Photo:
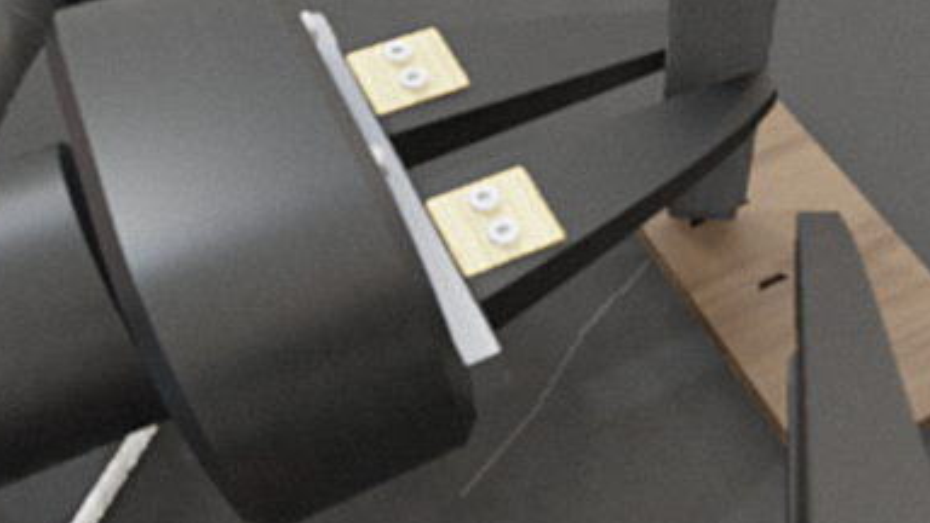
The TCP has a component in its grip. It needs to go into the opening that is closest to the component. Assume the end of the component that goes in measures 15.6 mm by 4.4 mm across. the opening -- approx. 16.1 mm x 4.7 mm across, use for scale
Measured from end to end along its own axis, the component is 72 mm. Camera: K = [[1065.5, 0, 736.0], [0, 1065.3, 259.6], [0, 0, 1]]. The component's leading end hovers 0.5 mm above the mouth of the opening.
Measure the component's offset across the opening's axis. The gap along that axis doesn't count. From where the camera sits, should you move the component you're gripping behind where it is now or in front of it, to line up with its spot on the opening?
Behind
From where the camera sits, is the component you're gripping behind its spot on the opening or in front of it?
In front
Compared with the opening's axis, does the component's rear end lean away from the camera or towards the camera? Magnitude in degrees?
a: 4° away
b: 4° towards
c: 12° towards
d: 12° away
b
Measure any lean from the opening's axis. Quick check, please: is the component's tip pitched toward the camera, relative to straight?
No
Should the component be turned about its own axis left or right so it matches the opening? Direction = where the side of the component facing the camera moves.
right
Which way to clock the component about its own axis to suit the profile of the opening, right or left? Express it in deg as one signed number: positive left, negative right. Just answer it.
-31
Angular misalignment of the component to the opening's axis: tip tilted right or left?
left
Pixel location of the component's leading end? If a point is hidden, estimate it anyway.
[701, 212]
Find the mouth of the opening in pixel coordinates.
[716, 208]
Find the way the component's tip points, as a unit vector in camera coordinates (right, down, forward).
[-0.09, 0.55, 0.83]
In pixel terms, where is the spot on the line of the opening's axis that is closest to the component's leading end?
[716, 207]
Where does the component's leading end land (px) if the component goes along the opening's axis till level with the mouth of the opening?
[701, 214]
